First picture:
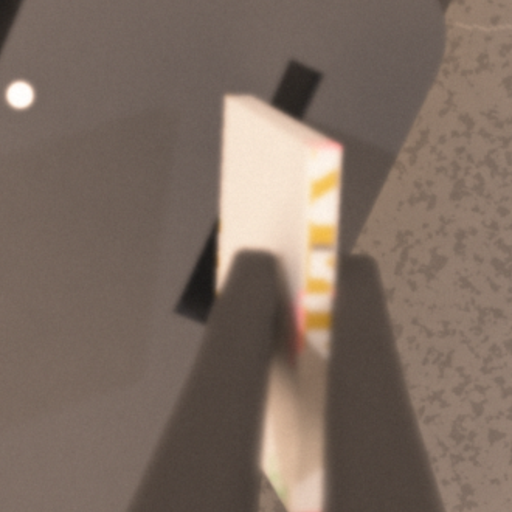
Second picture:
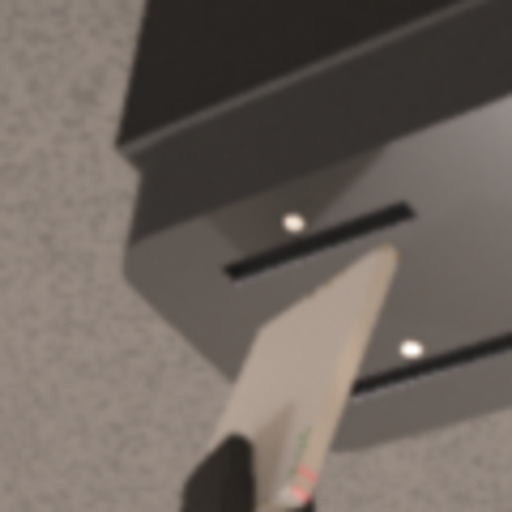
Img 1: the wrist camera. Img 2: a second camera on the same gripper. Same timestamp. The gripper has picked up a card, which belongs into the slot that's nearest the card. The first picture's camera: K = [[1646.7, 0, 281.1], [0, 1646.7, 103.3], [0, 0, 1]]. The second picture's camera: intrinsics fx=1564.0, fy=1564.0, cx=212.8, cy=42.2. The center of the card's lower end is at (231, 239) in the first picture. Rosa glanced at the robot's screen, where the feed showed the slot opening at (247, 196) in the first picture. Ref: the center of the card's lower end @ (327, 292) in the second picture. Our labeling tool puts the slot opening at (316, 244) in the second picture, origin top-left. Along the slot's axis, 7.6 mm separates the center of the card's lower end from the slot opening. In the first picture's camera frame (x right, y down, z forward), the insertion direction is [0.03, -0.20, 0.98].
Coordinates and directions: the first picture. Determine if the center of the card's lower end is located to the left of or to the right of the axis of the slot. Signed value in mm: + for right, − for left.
-0.6
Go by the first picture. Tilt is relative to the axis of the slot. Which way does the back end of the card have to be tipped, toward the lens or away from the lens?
Away from the lens
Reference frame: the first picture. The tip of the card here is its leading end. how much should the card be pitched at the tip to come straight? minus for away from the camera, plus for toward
+8.1°
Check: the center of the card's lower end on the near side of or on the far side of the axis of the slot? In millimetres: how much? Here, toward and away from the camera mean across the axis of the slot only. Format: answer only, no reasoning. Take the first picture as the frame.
1.9 mm to the far side
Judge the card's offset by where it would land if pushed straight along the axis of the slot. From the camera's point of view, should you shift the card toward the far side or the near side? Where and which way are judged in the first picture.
The near side
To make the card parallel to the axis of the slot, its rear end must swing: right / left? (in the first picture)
left
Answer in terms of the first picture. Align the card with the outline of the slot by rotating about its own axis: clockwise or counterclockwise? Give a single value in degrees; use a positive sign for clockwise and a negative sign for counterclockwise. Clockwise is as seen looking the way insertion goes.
21.3
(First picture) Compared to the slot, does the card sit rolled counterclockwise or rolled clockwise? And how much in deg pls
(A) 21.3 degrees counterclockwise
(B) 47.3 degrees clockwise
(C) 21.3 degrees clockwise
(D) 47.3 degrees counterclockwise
A
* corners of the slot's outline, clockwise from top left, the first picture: (290, 60), (324, 75), (205, 327), (173, 312)
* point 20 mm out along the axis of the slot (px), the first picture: (233, 264)
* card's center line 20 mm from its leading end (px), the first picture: (279, 292)
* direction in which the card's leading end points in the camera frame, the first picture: [-0.20, -0.11, 0.97]
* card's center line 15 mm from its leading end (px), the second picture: (284, 396)
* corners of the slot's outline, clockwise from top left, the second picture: (219, 269), (403, 201), (418, 218), (234, 284)
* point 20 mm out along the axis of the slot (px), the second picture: (304, 390)
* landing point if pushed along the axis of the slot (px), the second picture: (331, 239)
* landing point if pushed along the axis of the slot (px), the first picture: (237, 215)
